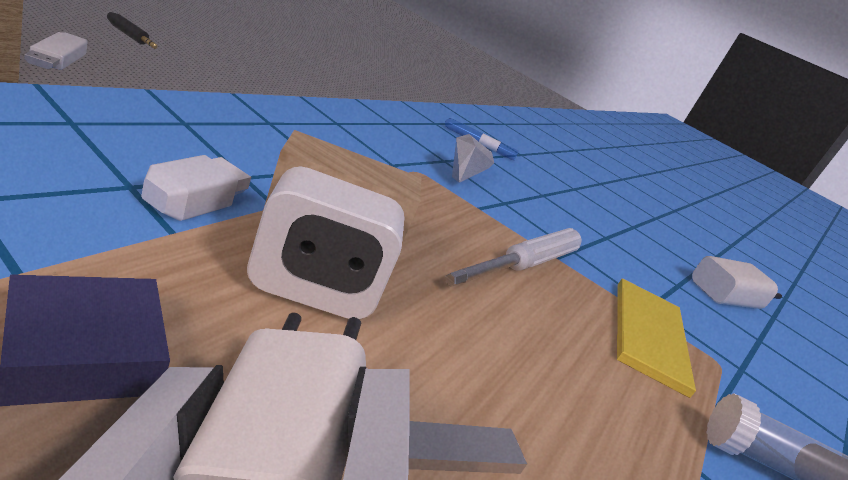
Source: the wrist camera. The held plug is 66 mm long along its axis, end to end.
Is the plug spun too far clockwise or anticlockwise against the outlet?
anticlockwise

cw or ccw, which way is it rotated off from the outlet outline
ccw

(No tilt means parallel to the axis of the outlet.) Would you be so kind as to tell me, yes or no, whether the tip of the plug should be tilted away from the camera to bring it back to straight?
Yes

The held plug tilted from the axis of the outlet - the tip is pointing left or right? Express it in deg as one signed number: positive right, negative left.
4

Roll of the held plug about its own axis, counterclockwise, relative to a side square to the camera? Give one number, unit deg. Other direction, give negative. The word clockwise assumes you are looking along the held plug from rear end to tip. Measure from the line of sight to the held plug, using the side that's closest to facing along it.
21

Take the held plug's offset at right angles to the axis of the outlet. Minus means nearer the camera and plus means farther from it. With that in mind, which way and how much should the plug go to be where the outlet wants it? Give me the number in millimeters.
+1.7 mm
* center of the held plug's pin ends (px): (324, 319)
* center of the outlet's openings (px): (331, 256)
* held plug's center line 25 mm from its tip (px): (302, 376)
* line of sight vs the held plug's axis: 42 degrees
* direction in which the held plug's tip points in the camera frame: [0.12, -0.52, 0.84]
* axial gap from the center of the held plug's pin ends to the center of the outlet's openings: 40.3 mm
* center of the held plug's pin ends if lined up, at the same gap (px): (312, 320)
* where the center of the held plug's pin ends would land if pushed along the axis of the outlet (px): (342, 254)
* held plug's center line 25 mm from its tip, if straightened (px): (310, 373)
